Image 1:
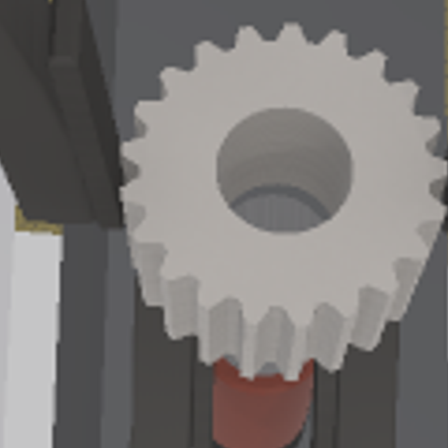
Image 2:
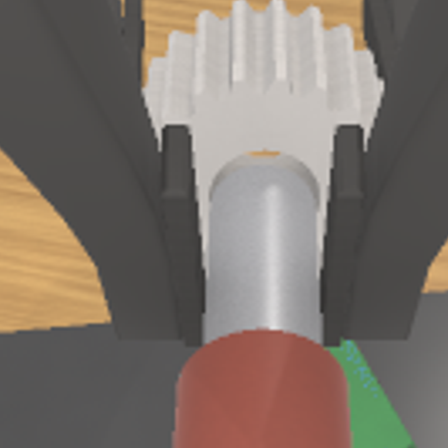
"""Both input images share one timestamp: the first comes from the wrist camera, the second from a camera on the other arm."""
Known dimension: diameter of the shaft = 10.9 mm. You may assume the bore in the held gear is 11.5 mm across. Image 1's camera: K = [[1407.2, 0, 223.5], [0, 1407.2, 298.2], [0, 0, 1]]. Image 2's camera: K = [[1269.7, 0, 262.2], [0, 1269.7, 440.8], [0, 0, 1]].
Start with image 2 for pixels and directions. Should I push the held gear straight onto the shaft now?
Yes. It's lined up and straight, so slide it straight on.
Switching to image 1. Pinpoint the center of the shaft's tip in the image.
(273, 247)
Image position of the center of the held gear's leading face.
(276, 239)
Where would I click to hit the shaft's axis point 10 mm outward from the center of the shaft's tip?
(278, 207)
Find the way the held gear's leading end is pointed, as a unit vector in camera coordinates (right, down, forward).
[0.00, 0.32, 0.95]
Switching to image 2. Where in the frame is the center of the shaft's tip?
(262, 209)
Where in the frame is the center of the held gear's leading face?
(264, 198)
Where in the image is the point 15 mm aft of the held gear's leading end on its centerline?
(263, 119)
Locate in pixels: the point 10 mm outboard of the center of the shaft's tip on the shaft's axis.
(262, 155)
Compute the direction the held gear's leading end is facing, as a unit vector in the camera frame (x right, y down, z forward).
[0.01, 0.72, -0.70]
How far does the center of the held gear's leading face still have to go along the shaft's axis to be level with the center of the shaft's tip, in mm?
2 mm
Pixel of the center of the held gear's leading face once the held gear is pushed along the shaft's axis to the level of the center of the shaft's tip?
(264, 209)
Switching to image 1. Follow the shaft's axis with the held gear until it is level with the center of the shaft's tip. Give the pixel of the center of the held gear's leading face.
(275, 247)
